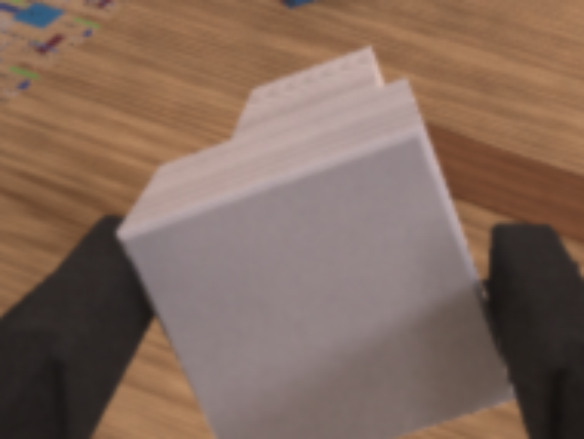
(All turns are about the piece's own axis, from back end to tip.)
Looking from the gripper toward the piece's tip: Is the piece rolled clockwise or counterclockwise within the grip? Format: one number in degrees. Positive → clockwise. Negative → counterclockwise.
-21
